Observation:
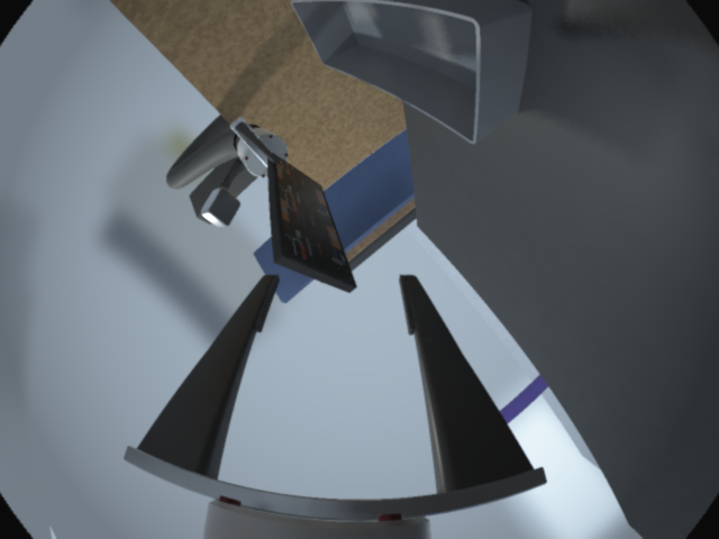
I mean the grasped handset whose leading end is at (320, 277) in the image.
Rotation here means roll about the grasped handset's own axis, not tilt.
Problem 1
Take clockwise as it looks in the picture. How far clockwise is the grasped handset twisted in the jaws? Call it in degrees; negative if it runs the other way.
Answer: -14.9
